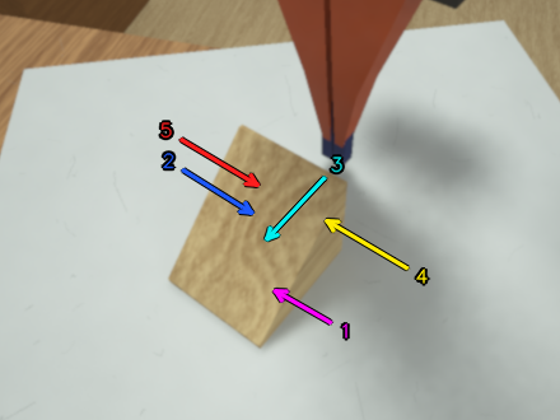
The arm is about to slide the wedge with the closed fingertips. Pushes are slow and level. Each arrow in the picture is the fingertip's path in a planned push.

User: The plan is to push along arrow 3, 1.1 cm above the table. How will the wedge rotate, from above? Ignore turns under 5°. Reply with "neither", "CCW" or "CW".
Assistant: neither
